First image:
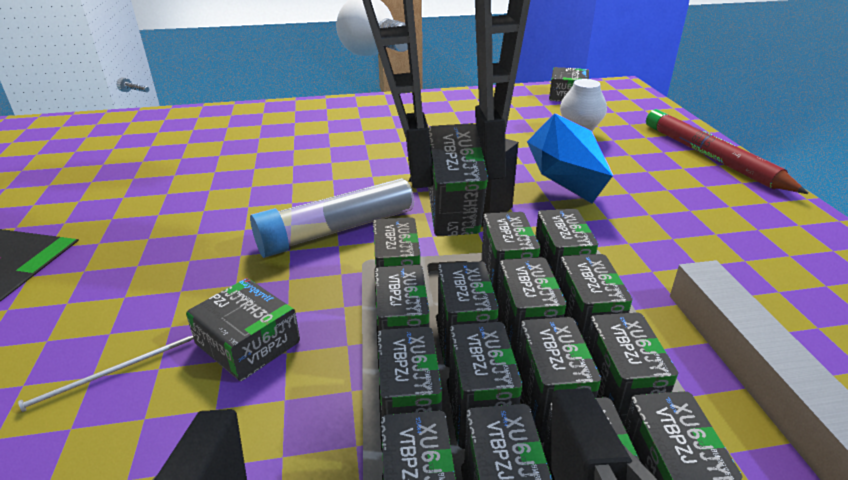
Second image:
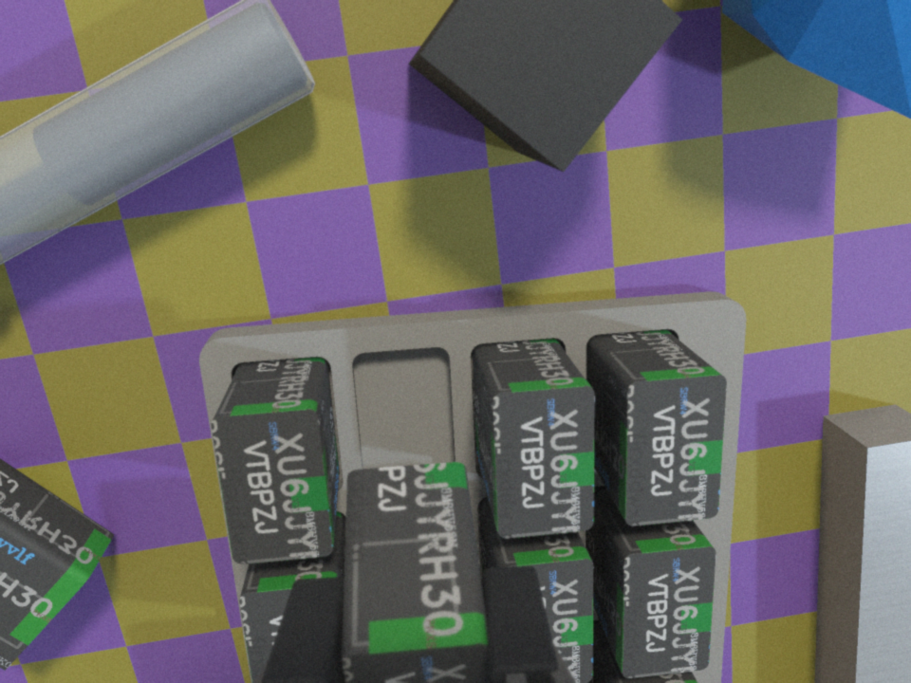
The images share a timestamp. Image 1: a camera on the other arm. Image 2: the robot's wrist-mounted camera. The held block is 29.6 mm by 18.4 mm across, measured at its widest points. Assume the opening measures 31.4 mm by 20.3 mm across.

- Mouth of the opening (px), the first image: (452, 282)
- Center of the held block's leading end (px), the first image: (453, 206)
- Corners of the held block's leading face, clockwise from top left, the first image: (427, 180), (470, 177), (481, 233), (434, 237)
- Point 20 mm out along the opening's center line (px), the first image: (453, 245)
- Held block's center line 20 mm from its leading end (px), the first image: (455, 172)
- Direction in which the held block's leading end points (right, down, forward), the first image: [0.00, 0.59, 0.81]
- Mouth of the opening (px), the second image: (405, 420)
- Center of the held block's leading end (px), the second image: (411, 527)
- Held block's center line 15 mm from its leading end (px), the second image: (415, 606)
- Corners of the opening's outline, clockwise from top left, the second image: (350, 353), (449, 345), (456, 481), (364, 490)
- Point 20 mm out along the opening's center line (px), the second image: (409, 461)
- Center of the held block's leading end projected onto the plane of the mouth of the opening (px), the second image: (402, 428)
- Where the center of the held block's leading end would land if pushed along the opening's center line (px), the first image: (451, 284)
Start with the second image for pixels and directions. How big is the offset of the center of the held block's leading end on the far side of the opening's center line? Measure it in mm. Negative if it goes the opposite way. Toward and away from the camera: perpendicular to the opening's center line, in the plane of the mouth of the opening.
+1.9
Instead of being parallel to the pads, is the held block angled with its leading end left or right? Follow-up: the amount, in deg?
Left, 3°
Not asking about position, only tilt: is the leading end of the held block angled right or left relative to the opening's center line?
Right
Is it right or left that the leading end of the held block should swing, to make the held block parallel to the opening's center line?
Left
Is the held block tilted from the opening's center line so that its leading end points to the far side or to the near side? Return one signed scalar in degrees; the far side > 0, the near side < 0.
-20
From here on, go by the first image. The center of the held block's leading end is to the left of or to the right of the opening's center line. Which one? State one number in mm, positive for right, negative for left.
-0.5
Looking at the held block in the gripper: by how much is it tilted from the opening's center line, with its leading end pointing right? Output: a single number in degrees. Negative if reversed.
-2
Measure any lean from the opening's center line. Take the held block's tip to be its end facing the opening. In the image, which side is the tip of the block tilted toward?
Left
